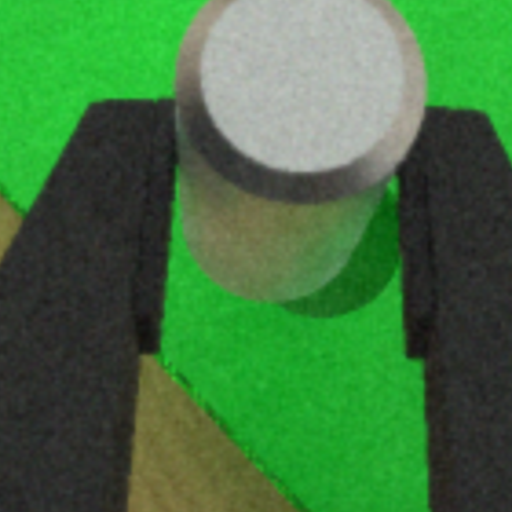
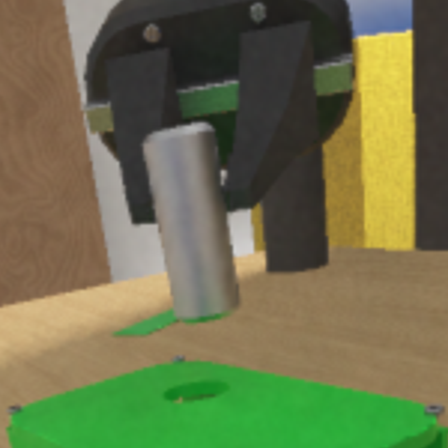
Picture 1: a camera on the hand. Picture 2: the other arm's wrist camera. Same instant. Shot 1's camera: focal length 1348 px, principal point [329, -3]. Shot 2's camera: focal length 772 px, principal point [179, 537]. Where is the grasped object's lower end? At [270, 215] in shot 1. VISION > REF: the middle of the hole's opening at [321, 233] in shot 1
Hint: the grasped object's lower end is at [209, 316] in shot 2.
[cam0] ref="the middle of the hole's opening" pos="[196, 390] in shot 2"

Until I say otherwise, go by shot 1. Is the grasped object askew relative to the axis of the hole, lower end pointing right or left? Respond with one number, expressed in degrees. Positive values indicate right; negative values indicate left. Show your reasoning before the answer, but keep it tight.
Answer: Lower end at [270, 215]
30 mm back along its center line: [287, 141]
If it were straight, that would be at [270, 141]
The difference has a component of 16.6 px right
At about 11.22 px/mm, that's 16.6 / 11.22 = 1.5 mm
Its top leans asin(1.5 / 30) = 3° that way, so its lower end points left
Answer: -3
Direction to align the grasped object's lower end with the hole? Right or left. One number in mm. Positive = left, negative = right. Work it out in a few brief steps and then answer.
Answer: Lower end at [270, 215], hole at [321, 233]
Gap along the axis ≈ 21.1 mm
Pushed straight in, it lands at [270, 252]
Its miss has a component of 50.6 px left
Scale that way ≈ 8.01 px/mm
Offset = 50.6 / 8.01 = 6.3 mm
Answer: -6.3
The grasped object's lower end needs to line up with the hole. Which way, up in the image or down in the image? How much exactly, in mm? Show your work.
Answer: Lower end at [270, 215], hole at [321, 233]
Gap along the axis ≈ 21.1 mm
Pushed straight in, it lands at [270, 252]
Its miss has a component of 19.7 px down in the image
Scale that way ≈ 7.99 px/mm
Offset = 19.7 / 7.99 = 2.5 mm
Answer: Up, 2.5 mm
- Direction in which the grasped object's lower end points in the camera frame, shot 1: [-0.09, 0.37, 0.93]
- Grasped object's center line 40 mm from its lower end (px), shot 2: [183, 167]
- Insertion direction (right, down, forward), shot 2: [0.14, 0.89, 0.44]
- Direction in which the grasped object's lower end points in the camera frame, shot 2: [0.19, 0.88, 0.43]
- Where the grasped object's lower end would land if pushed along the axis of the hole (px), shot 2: [217, 386]
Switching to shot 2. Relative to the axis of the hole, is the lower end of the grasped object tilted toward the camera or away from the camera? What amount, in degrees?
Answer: 0°
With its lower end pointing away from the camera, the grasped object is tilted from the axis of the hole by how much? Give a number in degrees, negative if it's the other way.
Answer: 0
